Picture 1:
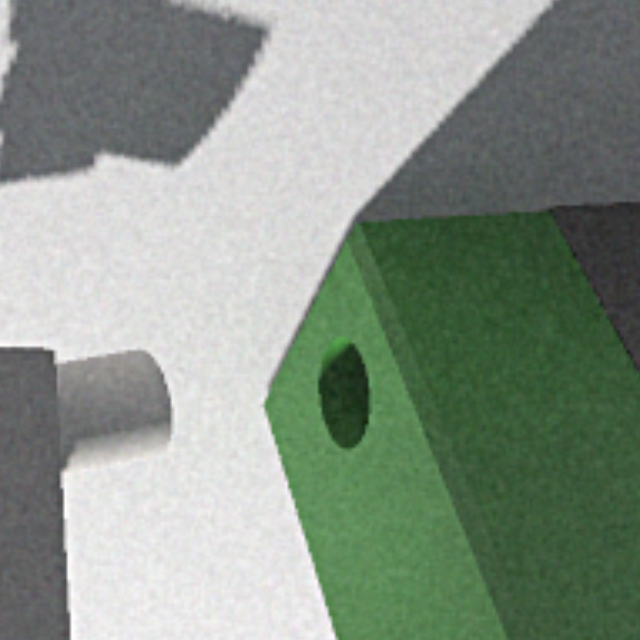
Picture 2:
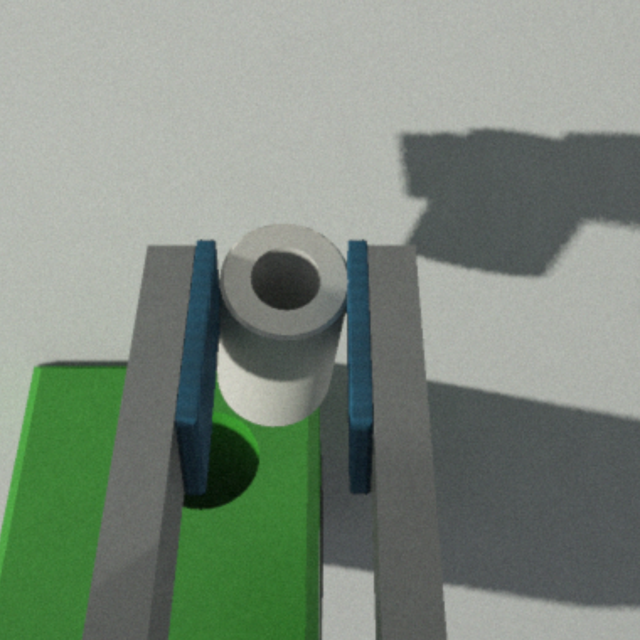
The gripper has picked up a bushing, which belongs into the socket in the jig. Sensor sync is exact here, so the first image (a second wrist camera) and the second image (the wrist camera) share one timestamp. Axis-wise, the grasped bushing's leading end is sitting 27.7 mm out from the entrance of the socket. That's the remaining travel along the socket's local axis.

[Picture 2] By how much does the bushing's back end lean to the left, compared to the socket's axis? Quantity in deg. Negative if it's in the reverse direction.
-4
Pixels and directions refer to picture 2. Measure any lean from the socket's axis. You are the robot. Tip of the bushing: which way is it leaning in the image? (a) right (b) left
b
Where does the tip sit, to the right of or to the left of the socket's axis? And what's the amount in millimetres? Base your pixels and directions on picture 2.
Right, 9 mm
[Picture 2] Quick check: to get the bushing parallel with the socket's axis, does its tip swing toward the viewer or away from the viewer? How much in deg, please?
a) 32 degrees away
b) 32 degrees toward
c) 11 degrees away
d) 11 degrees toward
d
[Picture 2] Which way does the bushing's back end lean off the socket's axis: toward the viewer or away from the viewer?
Toward
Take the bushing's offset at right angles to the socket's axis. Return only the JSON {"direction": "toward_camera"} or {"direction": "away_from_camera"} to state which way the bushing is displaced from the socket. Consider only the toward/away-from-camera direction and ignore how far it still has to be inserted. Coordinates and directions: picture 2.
{"direction": "toward_camera"}
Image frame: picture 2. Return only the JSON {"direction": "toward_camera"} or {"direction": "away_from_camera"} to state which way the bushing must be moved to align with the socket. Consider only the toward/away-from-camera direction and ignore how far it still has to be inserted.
{"direction": "away_from_camera"}
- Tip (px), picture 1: (146, 402)
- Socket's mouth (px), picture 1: (343, 393)
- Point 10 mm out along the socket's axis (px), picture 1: (264, 399)
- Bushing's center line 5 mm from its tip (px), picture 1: (104, 410)
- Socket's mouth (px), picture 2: (204, 459)
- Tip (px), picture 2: (274, 372)
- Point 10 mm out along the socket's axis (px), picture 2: (198, 416)
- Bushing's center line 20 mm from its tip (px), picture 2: (285, 285)
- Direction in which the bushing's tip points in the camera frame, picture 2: [-0.09, 0.54, 0.83]
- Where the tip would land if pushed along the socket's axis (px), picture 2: (281, 498)
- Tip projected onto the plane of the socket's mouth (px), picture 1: (387, 385)
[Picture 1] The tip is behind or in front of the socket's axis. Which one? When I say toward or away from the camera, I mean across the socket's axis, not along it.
In front
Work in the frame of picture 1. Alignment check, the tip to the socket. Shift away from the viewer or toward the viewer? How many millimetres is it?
Away, 11 mm
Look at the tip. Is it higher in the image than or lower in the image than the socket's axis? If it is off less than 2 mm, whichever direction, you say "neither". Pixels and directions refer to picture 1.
neither
